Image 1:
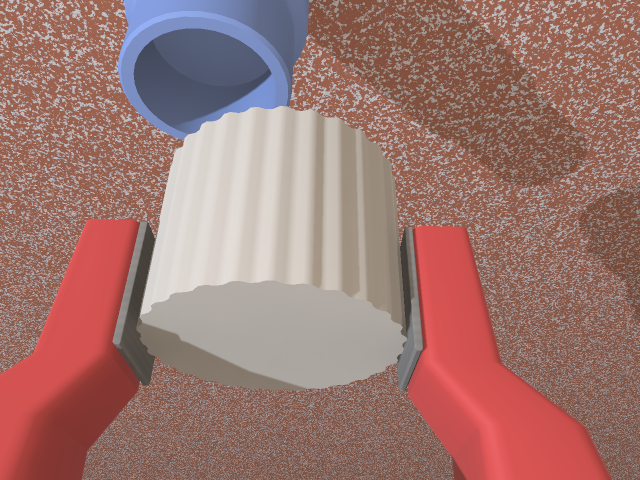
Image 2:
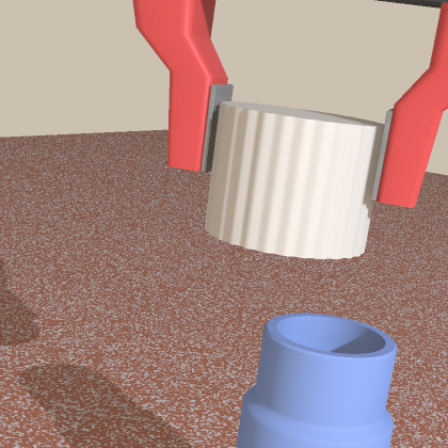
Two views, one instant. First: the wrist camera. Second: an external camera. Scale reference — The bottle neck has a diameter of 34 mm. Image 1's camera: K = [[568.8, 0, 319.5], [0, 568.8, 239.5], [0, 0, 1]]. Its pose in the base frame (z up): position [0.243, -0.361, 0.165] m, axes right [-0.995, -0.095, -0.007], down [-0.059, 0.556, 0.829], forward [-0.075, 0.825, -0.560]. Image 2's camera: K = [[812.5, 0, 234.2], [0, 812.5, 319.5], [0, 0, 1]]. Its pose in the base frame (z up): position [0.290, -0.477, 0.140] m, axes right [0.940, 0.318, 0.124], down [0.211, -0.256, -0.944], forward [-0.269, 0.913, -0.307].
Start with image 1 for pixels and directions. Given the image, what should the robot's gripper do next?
Move the held cap 16.7 mm to the left and 2.0 mm nearer to the camera. Then guide it straight on.
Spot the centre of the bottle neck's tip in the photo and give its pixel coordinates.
(206, 89)
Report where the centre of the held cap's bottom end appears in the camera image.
(283, 189)
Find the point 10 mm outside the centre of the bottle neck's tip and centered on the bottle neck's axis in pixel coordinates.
(199, 125)
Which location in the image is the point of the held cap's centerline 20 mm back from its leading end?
(277, 283)
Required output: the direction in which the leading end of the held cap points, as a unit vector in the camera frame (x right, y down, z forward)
[0.02, -0.83, 0.56]
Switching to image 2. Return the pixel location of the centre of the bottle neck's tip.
(330, 333)
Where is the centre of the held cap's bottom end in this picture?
(284, 237)
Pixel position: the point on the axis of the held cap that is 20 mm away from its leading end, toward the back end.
(296, 159)
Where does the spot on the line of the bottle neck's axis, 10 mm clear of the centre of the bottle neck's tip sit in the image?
(337, 296)
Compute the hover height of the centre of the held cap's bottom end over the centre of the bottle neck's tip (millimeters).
21.3 mm
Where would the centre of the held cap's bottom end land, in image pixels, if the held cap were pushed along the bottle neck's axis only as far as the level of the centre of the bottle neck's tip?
(272, 316)
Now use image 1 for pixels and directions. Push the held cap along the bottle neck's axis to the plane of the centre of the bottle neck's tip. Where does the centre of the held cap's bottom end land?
(287, 108)
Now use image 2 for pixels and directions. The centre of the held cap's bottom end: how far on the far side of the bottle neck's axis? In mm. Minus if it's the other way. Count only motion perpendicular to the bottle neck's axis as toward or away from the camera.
6.8
